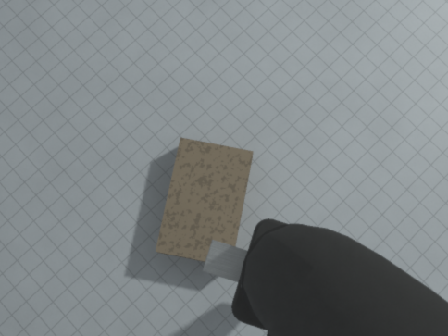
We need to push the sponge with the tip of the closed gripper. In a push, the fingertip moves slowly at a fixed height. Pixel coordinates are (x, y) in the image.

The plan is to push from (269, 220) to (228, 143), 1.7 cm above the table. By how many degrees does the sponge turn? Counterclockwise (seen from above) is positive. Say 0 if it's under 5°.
25
